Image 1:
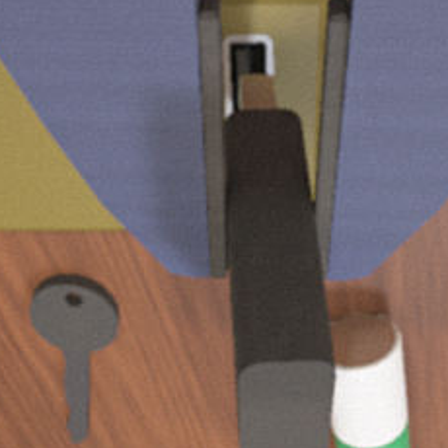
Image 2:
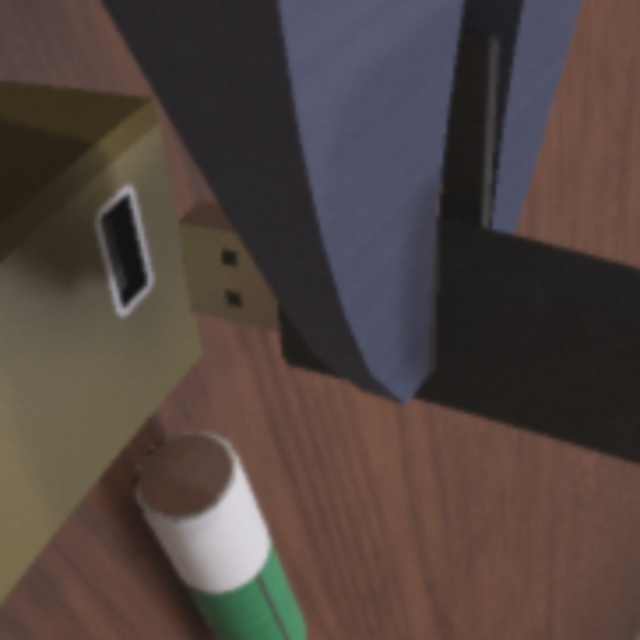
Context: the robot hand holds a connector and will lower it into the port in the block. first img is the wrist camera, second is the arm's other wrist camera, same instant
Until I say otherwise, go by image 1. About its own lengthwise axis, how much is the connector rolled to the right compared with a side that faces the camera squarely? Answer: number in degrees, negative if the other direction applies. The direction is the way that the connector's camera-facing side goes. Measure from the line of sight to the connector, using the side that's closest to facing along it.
5
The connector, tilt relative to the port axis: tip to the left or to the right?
left
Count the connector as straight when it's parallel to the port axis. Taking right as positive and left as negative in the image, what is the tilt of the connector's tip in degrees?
-5°
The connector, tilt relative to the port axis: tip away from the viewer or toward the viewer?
toward
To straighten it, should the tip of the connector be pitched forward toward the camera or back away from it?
The tip should be pitched back away from the camera.
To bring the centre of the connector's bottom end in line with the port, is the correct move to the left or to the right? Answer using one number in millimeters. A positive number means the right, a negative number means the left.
-1.2
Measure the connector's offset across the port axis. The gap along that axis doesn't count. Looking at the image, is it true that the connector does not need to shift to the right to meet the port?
Yes
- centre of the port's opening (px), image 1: [249, 88]
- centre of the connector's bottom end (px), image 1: [256, 117]
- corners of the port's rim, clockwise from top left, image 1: [228, 41], [266, 41], [268, 131], [232, 131]
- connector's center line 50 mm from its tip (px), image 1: [283, 395]
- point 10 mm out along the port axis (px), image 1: [247, 128]
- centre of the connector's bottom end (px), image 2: [193, 256]
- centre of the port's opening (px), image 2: [125, 252]
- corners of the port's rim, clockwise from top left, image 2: [99, 217], [128, 190], [149, 283], [122, 311]
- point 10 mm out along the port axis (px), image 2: [201, 269]
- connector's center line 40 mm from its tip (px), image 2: [565, 346]
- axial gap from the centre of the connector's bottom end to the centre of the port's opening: 8.2 mm
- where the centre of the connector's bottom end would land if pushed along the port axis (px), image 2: [131, 242]
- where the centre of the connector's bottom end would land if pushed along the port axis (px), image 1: [257, 85]
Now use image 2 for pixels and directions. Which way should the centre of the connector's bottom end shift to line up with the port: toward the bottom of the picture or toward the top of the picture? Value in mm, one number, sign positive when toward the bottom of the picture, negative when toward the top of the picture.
1.2
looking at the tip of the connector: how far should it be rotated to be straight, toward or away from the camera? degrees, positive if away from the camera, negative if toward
+5°
